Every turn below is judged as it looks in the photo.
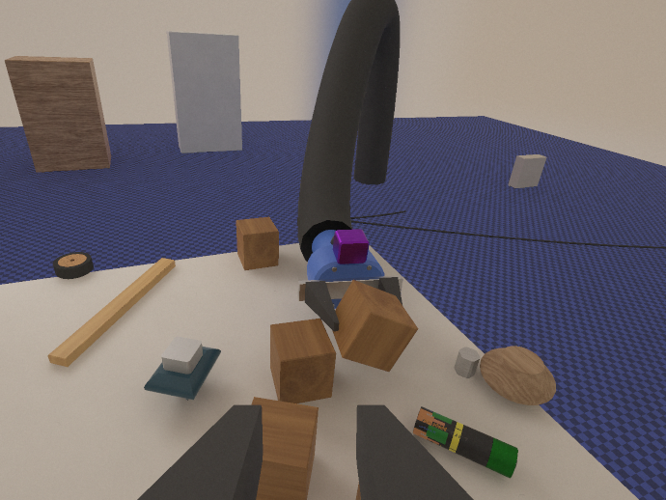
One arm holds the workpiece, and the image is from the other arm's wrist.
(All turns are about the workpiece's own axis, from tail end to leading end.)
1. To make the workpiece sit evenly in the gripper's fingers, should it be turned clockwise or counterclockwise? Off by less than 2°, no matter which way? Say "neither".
Counterclockwise
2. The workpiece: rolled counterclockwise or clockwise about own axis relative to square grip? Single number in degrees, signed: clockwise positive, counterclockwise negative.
24.9
